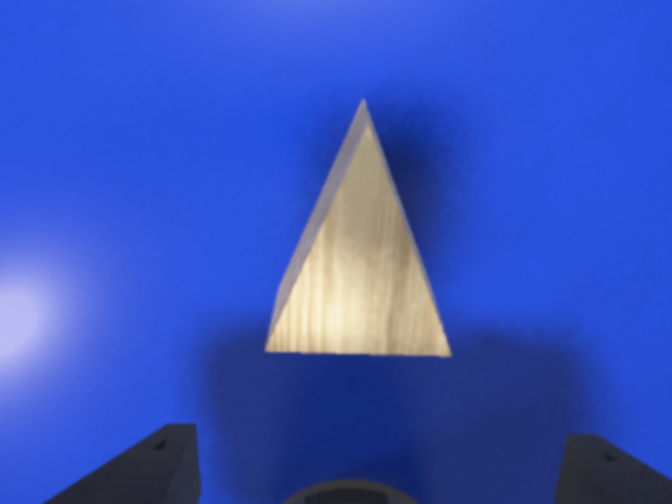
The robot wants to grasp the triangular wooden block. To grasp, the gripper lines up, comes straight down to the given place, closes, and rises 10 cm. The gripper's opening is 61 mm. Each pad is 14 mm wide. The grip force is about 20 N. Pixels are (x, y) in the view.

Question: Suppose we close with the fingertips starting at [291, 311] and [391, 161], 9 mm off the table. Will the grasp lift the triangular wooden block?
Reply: No.
